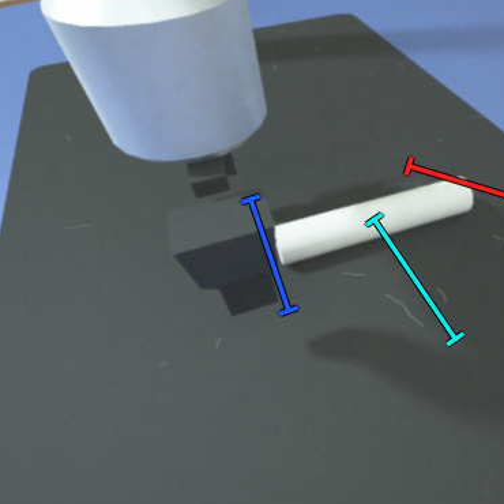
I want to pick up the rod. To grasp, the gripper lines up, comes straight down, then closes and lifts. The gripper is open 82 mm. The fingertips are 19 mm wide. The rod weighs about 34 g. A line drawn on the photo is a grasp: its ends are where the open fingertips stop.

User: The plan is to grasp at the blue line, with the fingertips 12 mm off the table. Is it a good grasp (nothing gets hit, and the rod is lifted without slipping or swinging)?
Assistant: Yes.
